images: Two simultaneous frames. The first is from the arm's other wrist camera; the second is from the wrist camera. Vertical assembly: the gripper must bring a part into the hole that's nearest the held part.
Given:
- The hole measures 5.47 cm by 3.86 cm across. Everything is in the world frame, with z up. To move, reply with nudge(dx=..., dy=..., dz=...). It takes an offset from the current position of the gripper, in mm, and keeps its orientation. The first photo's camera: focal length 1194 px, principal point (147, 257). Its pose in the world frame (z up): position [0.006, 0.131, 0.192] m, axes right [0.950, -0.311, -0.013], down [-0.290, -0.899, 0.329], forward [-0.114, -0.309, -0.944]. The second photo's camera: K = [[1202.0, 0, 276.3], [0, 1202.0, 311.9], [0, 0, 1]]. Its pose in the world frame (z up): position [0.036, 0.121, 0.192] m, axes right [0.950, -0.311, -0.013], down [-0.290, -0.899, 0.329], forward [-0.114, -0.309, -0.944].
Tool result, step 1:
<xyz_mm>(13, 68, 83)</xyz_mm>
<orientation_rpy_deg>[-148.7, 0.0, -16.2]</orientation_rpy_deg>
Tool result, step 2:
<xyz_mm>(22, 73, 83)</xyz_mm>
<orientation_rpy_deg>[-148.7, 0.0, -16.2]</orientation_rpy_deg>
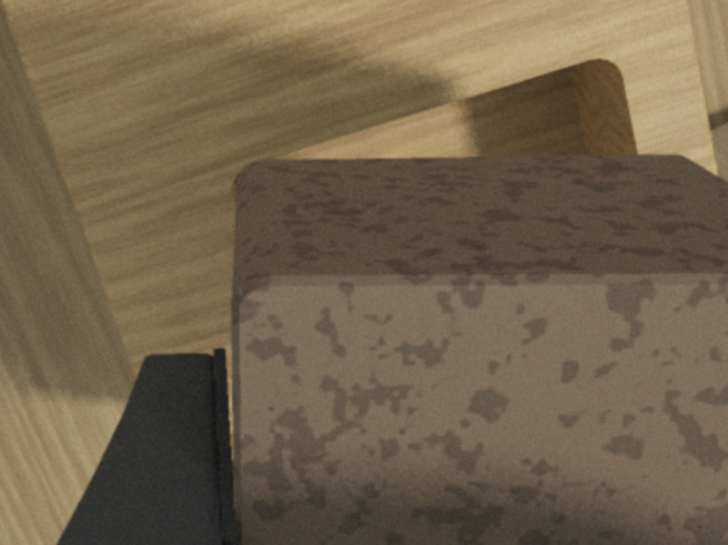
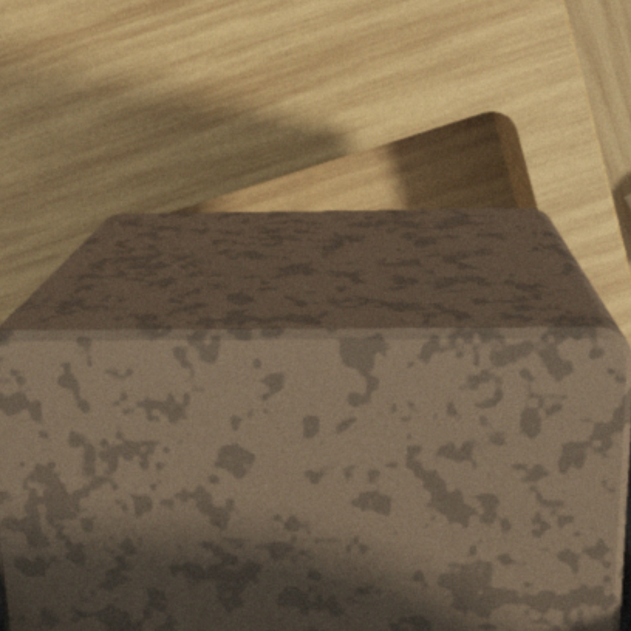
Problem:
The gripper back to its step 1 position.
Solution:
nudge(dx=-9, dy=-5, dz=0)
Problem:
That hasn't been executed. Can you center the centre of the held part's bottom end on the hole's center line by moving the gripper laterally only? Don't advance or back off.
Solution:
nudge(dx=5, dy=-1, dz=0)
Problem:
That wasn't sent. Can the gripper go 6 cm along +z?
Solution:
nudge(dx=0, dy=0, dz=60)
